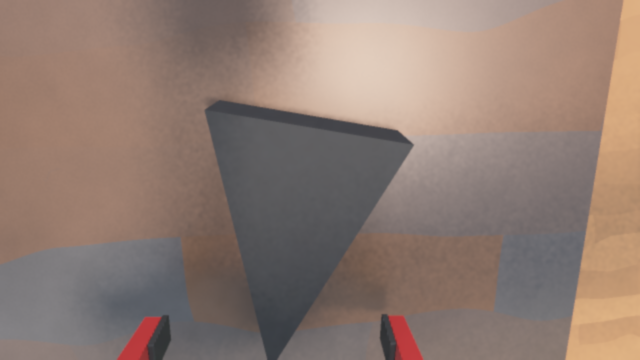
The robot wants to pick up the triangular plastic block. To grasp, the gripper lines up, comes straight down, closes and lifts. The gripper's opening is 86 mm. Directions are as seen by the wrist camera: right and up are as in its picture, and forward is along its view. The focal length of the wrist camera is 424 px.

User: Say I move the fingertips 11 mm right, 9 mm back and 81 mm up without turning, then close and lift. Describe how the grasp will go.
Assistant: It's held firmly, and lifts cleanly.

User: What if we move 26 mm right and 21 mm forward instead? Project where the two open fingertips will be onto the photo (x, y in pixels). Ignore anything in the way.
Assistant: (244, 311) and (431, 310)

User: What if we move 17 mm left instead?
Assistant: (128, 327) and (339, 326)

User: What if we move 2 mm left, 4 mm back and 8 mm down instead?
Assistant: (162, 350) and (377, 348)

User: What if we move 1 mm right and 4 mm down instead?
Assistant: (174, 337) and (383, 335)
